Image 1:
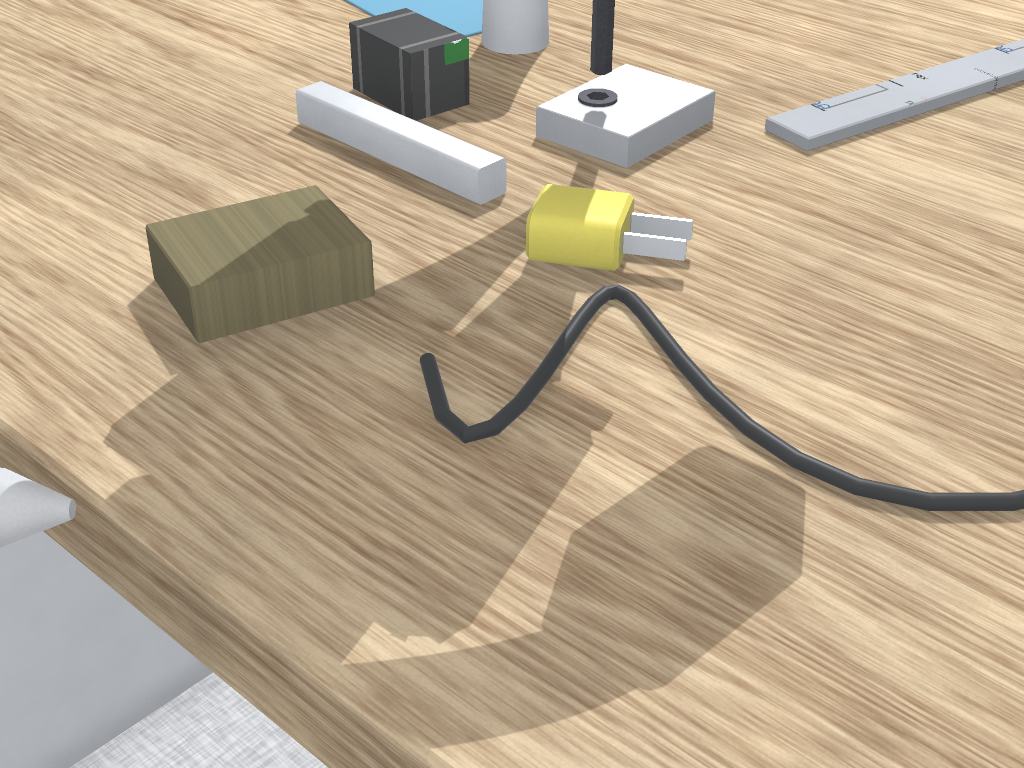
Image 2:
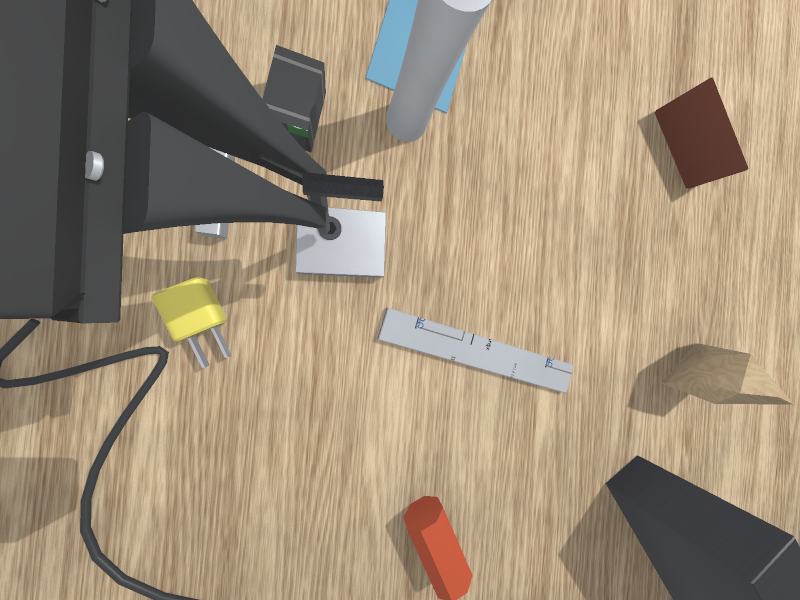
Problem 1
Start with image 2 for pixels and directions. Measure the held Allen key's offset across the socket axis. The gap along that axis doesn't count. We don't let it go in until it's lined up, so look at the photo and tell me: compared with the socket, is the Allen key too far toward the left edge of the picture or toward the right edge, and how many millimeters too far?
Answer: Toward the left edge, 3.2 mm
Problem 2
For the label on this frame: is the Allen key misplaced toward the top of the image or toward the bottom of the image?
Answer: Bottom
